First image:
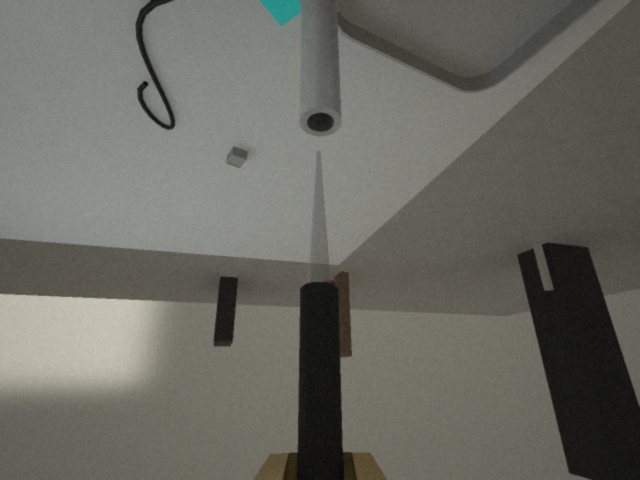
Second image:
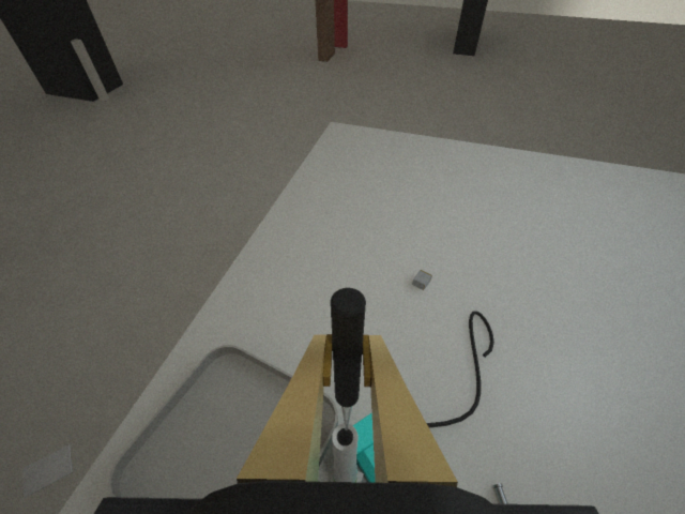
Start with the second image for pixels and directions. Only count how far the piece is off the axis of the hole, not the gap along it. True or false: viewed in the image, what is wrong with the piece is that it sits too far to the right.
True

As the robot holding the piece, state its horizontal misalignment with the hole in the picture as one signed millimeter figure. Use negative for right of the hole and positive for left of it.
-0.8 mm
